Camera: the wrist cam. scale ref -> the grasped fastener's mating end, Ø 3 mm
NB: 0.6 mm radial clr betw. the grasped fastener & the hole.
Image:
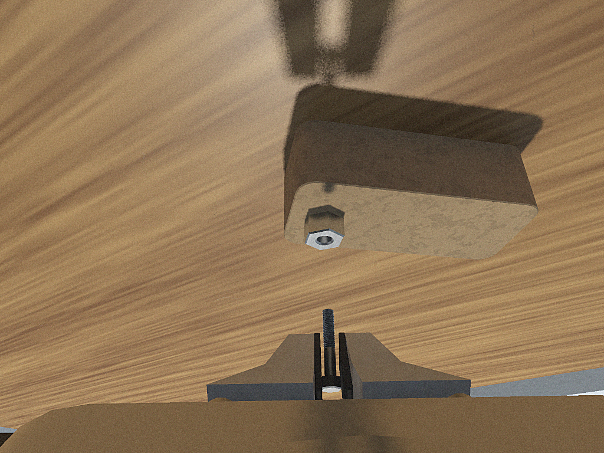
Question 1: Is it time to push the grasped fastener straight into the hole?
Yes. It's lined up and straight, so push it straight in.
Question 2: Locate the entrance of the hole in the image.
(324, 240)
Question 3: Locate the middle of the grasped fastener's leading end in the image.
(327, 310)
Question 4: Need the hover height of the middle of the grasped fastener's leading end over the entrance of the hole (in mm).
21
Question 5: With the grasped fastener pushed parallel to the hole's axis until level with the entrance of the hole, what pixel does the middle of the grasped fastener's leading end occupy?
(325, 241)
